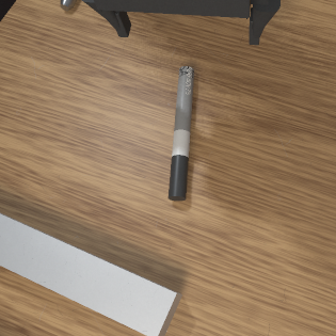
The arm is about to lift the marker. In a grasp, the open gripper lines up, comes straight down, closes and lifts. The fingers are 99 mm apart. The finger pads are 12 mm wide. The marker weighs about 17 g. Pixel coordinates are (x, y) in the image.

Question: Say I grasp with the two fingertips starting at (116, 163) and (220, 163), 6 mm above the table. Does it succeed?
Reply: Yes
